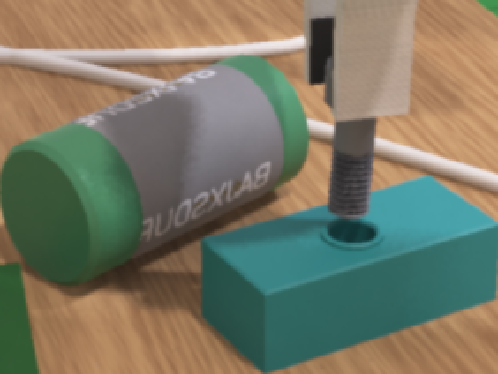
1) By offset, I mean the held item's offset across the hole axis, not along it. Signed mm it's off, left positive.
1.3 mm
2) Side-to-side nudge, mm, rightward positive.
1.3 mm
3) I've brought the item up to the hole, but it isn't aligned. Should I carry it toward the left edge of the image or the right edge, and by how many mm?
The right edge, 1.3 mm
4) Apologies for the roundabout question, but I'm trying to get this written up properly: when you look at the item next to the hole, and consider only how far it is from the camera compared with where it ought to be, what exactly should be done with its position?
Move it closer to the camera
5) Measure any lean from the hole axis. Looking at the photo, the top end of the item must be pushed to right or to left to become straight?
left
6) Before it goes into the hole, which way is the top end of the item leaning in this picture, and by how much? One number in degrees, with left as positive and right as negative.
-3°
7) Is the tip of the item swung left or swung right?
It's swung left.
